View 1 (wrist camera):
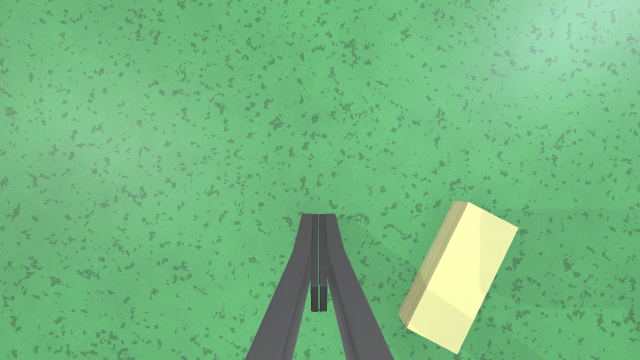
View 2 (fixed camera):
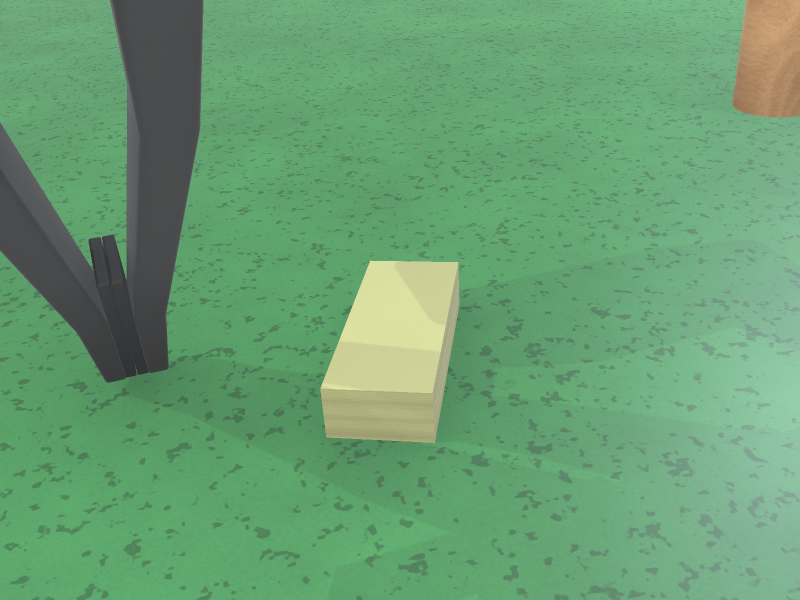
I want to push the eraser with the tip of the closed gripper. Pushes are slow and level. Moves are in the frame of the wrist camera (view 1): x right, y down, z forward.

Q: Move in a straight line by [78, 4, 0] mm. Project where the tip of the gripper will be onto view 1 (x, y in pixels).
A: [502, 233]

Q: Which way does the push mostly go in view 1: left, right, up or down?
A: right

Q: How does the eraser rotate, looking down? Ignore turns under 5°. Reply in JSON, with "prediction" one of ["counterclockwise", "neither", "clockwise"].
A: {"prediction": "clockwise"}
